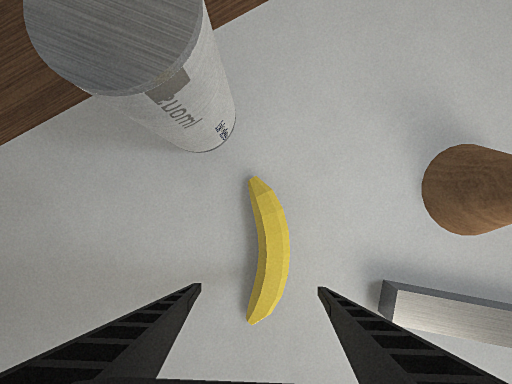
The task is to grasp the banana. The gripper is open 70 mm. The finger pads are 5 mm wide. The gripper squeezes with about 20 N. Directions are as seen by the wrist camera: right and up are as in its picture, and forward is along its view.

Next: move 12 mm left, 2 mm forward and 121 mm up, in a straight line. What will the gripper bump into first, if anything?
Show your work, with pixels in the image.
Path of the gripper's tip: (259, 289) to (239, 89)
Height above the table: 64 mm to 64 mm
After 86 mm, a finger hits the can at (105, 88).
Answer: The can

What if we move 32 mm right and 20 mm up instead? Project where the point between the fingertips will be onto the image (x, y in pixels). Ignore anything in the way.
(312, 256)

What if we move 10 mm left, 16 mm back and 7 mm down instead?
(240, 315)

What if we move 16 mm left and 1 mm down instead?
(232, 290)
